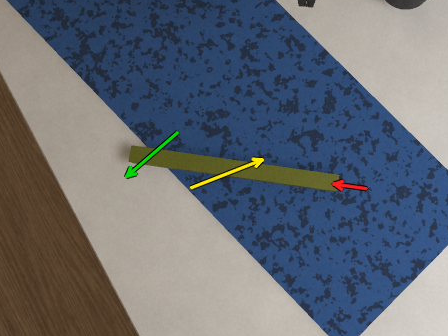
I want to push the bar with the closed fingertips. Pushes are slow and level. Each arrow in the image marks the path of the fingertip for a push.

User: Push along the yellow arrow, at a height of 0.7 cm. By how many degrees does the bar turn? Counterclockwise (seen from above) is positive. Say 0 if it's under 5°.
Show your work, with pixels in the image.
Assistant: The push goes from [191, 187] to [262, 159].
In the image, it goes mostly right.
The center of mass is at [234, 168].
The push's line passes through the center of mass.
Pushing right, through the center of mass, slides it with almost no turn.
Answer: 0
